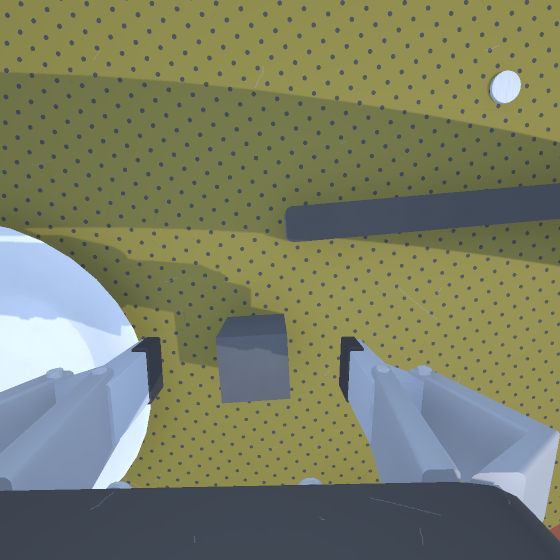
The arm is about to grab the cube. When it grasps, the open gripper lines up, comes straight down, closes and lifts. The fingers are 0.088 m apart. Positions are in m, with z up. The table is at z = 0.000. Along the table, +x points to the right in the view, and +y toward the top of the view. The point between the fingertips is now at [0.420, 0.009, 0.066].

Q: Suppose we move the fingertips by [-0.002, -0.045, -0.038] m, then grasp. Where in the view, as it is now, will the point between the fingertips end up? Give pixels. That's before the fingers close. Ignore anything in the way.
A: [254, 399]

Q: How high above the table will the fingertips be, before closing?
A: 0.027 m

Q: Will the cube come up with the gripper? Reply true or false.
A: true

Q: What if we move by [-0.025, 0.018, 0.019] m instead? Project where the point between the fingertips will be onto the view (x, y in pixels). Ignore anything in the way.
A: [186, 343]

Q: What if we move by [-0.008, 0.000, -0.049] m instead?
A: [244, 328]

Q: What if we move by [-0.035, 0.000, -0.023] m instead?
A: [194, 344]

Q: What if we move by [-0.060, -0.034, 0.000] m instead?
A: [134, 425]
